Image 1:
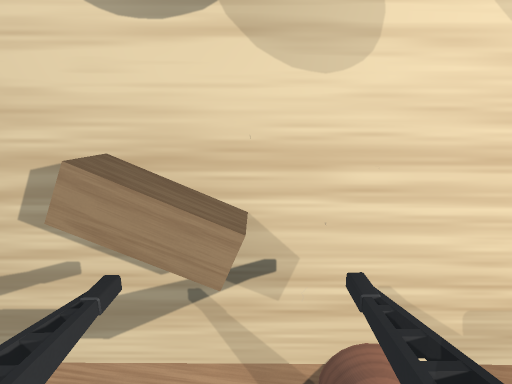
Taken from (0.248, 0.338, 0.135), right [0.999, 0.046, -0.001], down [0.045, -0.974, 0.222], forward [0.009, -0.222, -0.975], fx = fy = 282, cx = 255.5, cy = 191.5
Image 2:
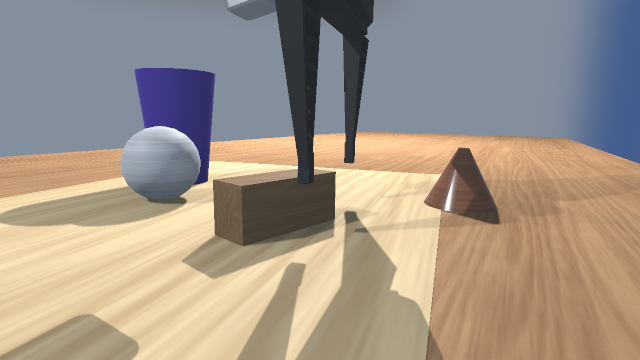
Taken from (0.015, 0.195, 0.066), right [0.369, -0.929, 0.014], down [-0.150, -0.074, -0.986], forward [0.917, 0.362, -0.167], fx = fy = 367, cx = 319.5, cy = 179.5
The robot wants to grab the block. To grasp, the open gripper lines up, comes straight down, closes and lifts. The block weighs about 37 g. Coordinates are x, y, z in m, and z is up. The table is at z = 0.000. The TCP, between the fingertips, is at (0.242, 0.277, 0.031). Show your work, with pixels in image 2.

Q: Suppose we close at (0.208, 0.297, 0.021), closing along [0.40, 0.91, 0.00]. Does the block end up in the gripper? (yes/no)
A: Open fingertips: (238, 181) and (334, 205)
Their height above the table: 0.021 m
Way in: clear.
The fingers overlap it by 0.010 m from their tips.
Width at the pads: 0.026 m
Once gripped, the pads press on it head-on.
Weight: about 37 g
Center of mass: (279, 201), 0.001 m horizontally from the middle of where it's gripped
The pads can hold that.
Answer: yes
